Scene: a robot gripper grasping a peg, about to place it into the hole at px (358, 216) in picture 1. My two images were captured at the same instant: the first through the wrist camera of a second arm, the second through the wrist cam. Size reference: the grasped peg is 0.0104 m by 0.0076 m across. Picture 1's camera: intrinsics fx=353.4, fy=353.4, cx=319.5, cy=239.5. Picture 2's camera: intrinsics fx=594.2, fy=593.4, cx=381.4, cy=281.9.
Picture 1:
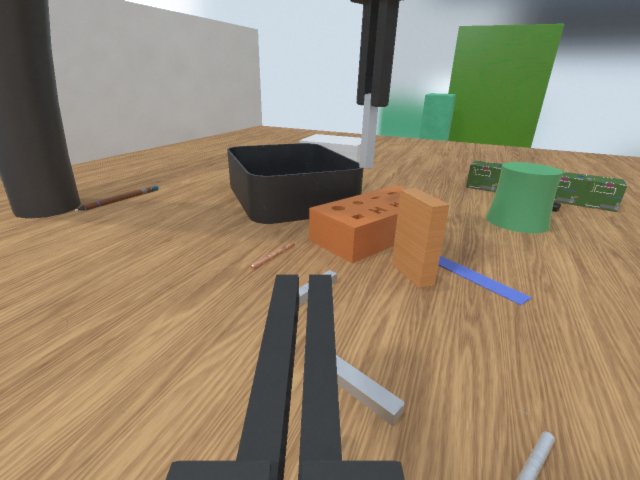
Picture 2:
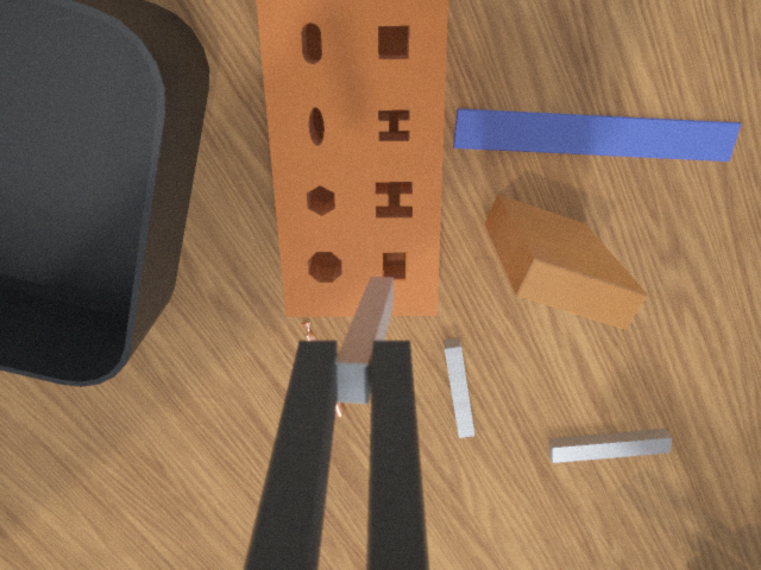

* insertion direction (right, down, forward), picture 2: [0.00, -0.44, 0.90]

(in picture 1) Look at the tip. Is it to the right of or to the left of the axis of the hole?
right
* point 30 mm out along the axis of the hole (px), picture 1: (360, 185)
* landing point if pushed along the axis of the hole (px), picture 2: (382, 241)

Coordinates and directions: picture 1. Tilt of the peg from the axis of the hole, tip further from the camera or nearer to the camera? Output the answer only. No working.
nearer

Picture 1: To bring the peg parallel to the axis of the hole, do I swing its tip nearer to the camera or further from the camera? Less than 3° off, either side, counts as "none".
further
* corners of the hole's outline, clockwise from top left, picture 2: (382, 253), (405, 253), (405, 279), (383, 279)
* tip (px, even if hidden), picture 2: (382, 291)
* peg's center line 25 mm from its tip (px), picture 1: (368, 140)
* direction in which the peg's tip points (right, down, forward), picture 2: [0.11, -0.32, 0.94]
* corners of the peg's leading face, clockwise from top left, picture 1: (360, 167), (366, 167), (372, 168), (365, 168)
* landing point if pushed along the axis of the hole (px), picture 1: (362, 212)
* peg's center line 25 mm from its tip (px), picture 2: (372, 320)
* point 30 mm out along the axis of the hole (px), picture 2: (395, 301)
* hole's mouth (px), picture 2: (394, 266)
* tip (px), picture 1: (366, 168)

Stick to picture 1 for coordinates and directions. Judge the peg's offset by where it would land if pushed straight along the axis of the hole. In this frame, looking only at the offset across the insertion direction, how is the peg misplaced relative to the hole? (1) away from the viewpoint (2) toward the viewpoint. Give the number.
1

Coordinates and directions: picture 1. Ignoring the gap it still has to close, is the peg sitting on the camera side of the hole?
No

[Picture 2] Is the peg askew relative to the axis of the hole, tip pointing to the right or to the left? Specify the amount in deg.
6.3° right

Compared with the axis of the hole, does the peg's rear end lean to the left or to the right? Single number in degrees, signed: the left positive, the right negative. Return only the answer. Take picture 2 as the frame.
+6.3
